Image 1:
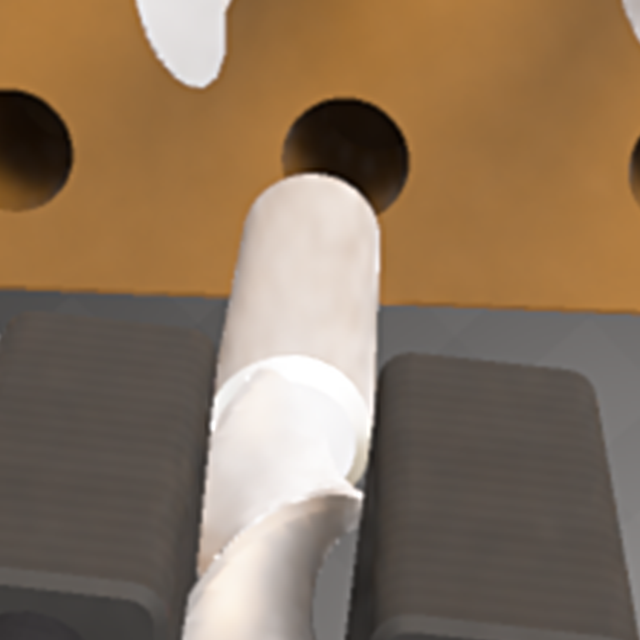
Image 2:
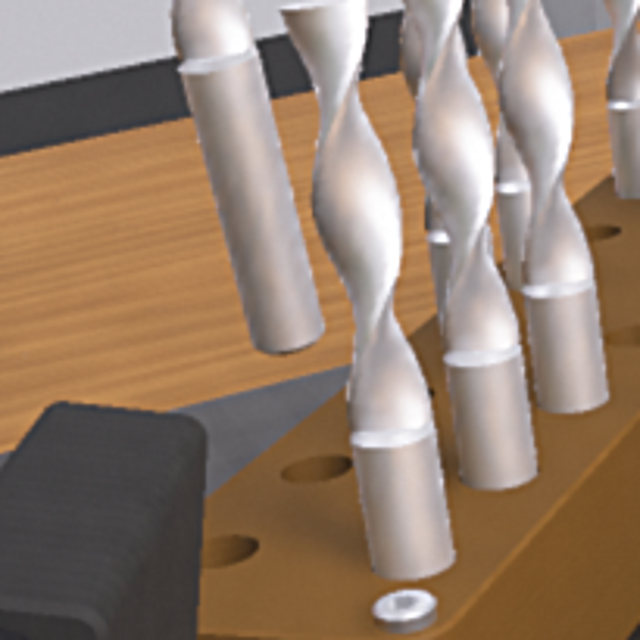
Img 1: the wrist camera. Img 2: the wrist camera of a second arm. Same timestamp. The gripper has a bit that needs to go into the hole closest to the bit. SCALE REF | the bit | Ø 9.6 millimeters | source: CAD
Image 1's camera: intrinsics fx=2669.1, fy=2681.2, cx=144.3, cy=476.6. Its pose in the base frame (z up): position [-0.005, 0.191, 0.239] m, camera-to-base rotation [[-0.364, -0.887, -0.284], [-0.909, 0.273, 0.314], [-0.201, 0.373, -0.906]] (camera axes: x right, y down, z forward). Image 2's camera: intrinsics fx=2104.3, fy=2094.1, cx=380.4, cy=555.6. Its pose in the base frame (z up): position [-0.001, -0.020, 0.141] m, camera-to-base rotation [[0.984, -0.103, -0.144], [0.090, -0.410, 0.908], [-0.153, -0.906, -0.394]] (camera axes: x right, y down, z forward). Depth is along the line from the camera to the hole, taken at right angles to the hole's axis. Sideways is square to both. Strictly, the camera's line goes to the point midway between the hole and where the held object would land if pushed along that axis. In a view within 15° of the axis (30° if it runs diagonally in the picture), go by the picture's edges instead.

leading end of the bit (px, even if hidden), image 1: [311, 236]
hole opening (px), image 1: [345, 160]
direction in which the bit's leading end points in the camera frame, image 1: [0.09, -0.38, 0.92]
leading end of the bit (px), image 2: [290, 342]
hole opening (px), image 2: [317, 468]
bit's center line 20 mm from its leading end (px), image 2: [253, 197]
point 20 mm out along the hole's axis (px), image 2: [291, 324]
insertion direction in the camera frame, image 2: [0.15, 0.91, 0.39]
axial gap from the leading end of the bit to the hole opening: 18 mm
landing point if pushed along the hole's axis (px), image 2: [312, 468]
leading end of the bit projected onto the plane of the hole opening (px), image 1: [344, 169]
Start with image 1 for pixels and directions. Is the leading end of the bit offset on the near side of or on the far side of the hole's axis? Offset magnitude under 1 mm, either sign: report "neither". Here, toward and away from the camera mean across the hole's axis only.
neither
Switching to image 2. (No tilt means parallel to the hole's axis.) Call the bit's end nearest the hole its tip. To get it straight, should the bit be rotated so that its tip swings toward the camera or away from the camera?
Toward the camera
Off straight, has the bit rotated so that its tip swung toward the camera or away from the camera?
Away from the camera
